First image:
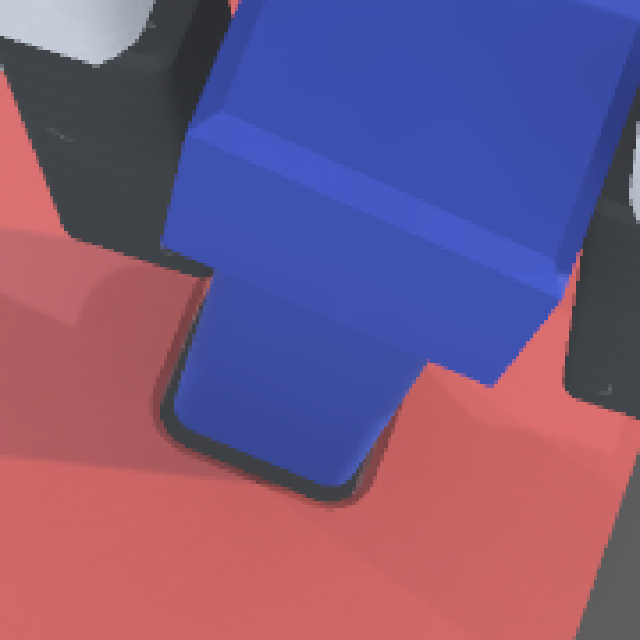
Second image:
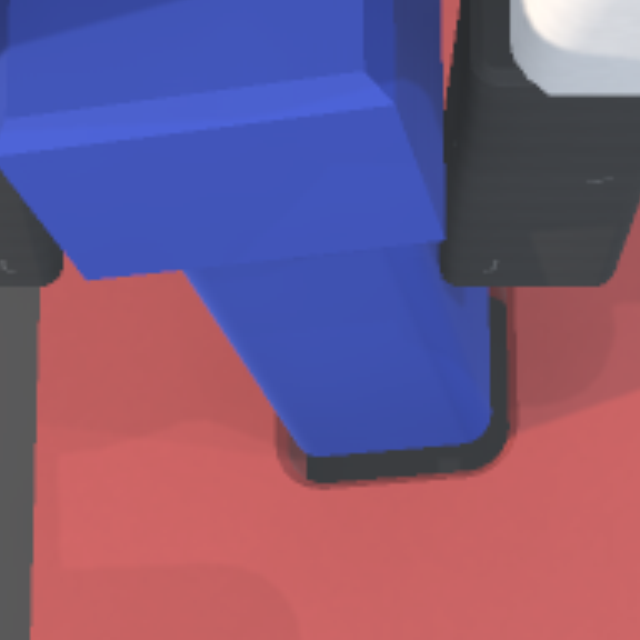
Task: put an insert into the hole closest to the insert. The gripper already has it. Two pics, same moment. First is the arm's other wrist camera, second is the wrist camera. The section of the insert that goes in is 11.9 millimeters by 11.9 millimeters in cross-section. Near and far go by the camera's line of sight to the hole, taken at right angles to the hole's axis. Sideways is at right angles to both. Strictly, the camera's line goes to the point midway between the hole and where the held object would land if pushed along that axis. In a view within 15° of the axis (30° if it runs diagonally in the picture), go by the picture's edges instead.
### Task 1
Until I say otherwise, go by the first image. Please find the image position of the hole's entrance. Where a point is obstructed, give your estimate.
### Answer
(288, 374)
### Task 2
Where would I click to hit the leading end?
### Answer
(289, 372)
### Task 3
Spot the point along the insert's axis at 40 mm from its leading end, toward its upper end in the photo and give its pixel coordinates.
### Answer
(432, 66)
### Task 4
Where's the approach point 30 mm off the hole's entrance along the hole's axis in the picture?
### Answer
(382, 170)
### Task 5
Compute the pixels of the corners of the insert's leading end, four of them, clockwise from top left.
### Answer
(233, 249), (409, 325), (346, 494), (166, 420)
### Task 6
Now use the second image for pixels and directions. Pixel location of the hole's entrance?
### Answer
(394, 367)
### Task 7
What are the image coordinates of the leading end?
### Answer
(390, 356)
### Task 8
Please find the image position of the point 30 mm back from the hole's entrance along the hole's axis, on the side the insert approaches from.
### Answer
(271, 115)
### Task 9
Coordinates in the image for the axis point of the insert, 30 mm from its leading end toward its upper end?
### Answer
(265, 97)
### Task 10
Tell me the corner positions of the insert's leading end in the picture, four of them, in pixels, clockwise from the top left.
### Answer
(294, 274), (487, 253), (491, 441), (294, 458)
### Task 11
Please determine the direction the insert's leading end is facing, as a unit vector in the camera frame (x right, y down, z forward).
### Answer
[0.24, 0.20, 0.95]
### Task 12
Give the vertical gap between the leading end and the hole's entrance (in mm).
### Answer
1.1 mm
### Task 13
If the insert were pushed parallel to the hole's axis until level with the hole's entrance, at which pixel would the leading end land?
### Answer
(394, 363)
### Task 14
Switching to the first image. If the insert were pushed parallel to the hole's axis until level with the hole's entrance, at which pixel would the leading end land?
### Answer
(287, 377)
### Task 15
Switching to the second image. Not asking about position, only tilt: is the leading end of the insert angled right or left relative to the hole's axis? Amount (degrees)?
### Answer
0°
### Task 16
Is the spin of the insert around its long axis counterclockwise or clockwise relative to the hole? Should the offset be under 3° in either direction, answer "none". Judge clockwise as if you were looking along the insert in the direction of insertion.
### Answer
none
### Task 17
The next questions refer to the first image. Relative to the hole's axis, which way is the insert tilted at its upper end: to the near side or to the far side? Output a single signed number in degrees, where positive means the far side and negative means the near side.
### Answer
0
